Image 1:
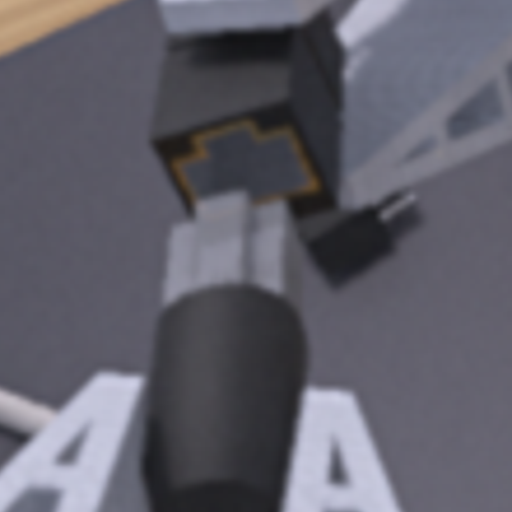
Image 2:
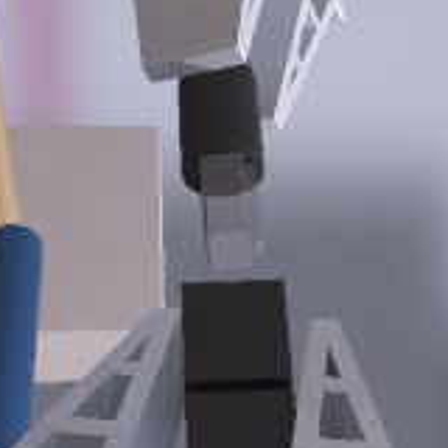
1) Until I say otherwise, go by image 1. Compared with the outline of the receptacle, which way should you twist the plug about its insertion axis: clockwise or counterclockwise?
Twist it counterclockwise.
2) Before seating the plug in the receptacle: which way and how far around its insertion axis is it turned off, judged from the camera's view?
clockwise 5°
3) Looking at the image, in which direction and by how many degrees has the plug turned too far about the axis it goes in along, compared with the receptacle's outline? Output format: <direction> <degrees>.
clockwise 5
